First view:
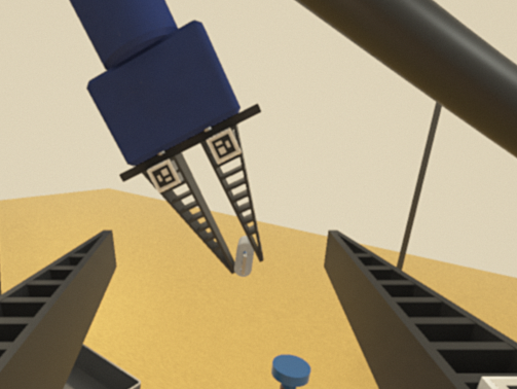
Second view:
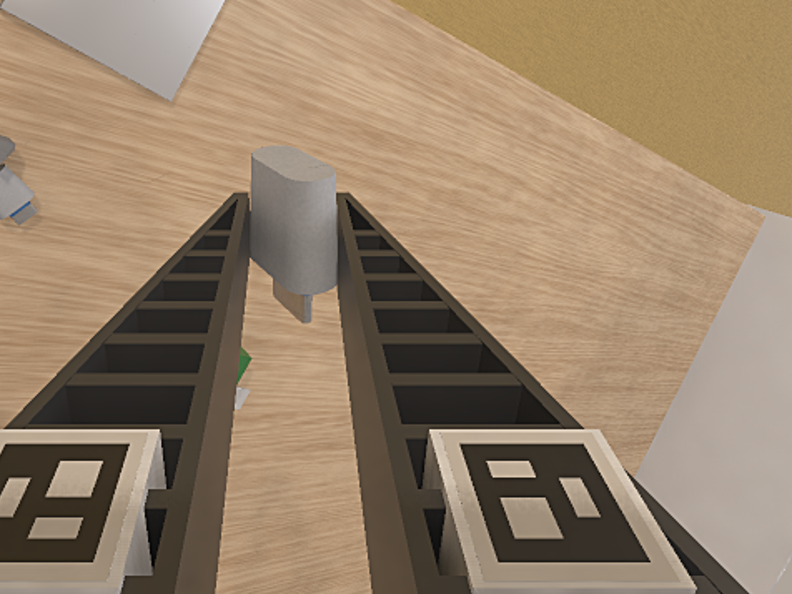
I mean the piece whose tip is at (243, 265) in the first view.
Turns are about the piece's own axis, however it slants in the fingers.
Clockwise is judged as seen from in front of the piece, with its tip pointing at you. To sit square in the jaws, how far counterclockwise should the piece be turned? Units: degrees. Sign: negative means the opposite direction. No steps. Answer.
32
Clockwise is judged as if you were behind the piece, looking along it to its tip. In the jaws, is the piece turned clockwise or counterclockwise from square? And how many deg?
counterclockwise, 32°
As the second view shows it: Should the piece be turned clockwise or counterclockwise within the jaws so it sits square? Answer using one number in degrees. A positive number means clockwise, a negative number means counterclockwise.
32
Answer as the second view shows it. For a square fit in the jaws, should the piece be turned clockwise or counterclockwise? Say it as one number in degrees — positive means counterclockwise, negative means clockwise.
-32
